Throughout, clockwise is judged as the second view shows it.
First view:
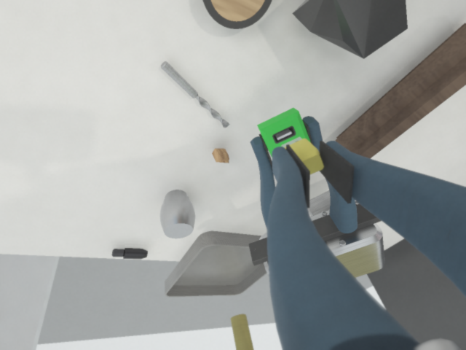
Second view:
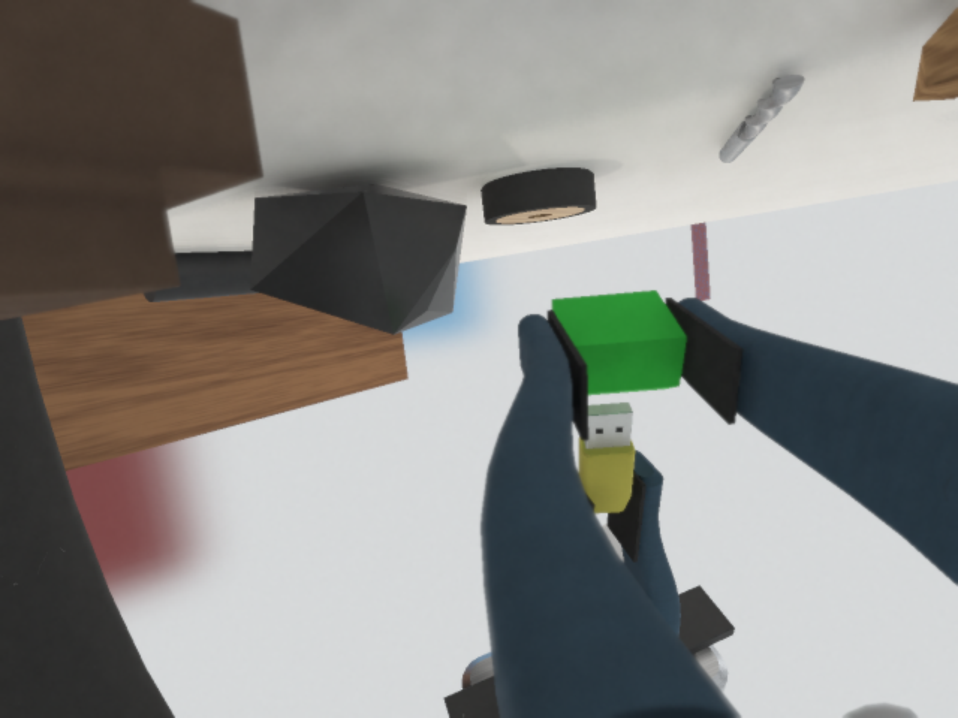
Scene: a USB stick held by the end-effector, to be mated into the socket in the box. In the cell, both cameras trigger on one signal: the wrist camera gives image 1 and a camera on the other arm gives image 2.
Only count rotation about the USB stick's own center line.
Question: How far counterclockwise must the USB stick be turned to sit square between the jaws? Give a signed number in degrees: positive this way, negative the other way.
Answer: 20
